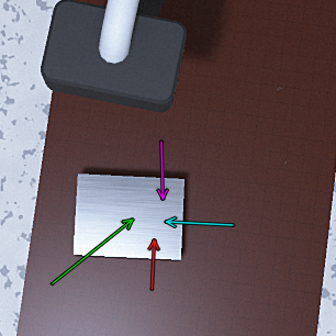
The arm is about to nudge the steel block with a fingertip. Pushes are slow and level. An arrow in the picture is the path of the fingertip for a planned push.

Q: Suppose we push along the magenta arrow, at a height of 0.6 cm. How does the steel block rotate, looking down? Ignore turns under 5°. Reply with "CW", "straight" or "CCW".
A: CW
